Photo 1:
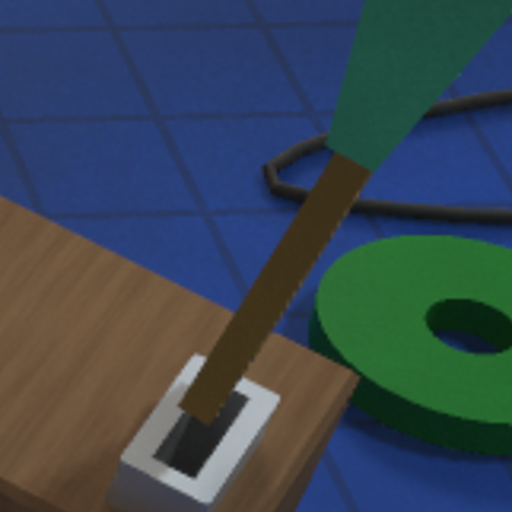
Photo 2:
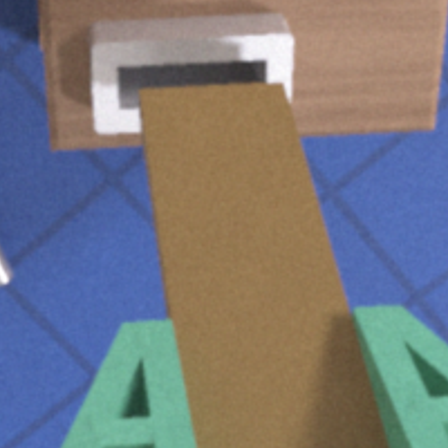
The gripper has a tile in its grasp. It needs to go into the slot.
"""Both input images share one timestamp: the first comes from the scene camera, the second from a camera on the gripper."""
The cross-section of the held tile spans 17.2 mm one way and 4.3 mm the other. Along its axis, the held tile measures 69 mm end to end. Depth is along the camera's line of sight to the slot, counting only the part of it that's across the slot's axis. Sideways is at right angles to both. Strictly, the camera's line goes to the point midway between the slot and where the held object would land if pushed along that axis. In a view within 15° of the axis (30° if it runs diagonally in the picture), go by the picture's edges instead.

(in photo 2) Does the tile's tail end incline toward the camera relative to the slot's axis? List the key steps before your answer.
If it were straight, the tile would be seen about 25° from end-on
It's seen about 31° from end-on
Its tail end leans 31 - 25 = 6° away from the camera, so its tip points toward the camera
Answer: no
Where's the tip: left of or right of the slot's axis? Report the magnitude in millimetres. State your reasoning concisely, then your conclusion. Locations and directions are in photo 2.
Tip at (210, 100), slot at (192, 84)
Gap along the axis ≈ 6.5 mm
Pushed straight in, it lands at (204, 79)
Its miss has a component of 13.1 px right
Scale that way ≈ 8.15 px/mm
Offset = 13.1 / 8.15 = 1.6 mm
Answer: right, 1.6 mm
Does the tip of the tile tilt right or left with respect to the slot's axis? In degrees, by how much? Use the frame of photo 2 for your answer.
right, 2 deg
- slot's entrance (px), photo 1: (201, 427)
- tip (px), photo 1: (218, 379)
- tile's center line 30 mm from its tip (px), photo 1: (331, 199)
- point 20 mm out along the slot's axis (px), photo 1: (257, 303)
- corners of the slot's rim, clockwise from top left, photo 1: (208, 376), (250, 398), (194, 479), (151, 457)
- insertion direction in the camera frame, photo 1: [-0.16, 0.71, 0.69]
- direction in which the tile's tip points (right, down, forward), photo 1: [-0.25, 0.65, 0.72]
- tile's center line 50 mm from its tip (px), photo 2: (269, 375)
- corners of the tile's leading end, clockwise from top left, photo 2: (138, 88), (283, 80), (281, 112), (139, 120)
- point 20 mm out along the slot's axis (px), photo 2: (211, 157)
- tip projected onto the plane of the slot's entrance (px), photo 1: (201, 418)
